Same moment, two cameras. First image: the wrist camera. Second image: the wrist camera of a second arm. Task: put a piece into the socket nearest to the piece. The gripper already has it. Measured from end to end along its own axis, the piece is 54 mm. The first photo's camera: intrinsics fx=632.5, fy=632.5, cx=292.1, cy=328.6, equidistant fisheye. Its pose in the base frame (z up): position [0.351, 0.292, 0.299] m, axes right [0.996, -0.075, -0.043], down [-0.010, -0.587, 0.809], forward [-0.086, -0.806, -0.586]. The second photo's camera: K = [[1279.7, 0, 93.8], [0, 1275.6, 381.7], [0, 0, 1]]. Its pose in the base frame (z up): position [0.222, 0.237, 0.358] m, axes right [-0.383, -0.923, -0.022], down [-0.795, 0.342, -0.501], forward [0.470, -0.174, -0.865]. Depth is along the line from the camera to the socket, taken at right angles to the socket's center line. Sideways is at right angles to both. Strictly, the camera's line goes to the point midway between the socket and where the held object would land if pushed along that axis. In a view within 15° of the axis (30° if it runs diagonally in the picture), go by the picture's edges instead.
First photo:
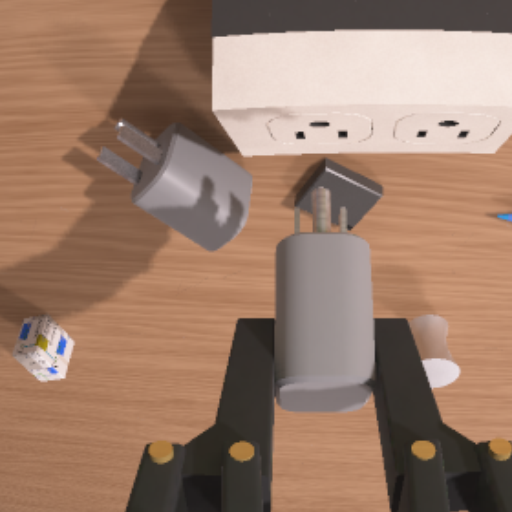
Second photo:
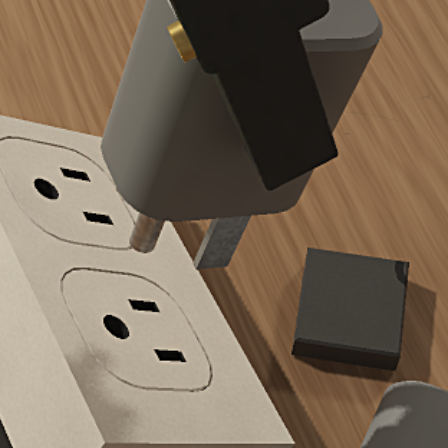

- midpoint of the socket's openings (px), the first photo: (320, 130)
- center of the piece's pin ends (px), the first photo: (320, 203)
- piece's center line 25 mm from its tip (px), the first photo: (321, 287)
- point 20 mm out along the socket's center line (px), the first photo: (321, 196)
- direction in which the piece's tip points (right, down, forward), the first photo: [0.00, -0.94, 0.34]
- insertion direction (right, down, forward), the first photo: [-0.01, -1.00, -0.03]
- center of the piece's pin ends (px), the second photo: (171, 242)
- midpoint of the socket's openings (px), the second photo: (138, 328)
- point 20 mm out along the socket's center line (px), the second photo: (199, 261)
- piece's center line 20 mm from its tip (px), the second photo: (204, 161)
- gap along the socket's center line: 23.7 mm
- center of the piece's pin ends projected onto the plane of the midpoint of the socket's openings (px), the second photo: (98, 325)
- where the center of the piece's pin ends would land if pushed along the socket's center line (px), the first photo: (318, 119)
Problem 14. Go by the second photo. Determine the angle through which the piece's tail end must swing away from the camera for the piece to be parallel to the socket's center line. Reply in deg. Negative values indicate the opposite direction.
+17
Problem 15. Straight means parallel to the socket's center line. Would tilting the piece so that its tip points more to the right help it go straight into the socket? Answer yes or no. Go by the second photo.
no
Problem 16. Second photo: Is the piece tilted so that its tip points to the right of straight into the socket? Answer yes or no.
yes
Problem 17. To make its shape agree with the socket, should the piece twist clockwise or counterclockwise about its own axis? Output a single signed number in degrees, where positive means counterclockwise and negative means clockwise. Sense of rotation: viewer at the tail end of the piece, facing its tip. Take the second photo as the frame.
+5
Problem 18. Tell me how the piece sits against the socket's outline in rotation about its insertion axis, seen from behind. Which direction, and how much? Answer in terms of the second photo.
Clockwise, 5 degrees
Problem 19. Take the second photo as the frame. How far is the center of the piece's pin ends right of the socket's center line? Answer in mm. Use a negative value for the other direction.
-6.1
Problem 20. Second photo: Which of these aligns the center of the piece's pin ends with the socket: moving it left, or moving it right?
right
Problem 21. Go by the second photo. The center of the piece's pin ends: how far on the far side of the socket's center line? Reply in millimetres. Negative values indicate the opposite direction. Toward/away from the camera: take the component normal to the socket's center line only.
-8.5
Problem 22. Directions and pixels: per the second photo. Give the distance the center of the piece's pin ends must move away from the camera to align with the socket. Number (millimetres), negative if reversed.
+8.5
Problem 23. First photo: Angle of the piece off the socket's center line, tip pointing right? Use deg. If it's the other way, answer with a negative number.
0
